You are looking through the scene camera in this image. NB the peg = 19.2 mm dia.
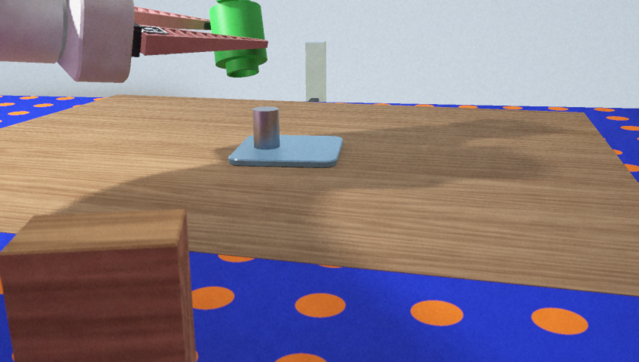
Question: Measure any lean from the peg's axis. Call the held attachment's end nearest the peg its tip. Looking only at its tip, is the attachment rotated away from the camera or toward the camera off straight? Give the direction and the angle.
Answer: Toward the camera, 21°
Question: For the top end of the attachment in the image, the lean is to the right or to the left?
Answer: left
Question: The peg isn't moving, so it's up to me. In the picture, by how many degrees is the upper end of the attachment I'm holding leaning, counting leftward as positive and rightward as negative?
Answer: 5°
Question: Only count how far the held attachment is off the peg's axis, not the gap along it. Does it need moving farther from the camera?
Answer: No.
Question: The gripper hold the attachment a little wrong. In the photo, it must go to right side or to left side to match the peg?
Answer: Right side
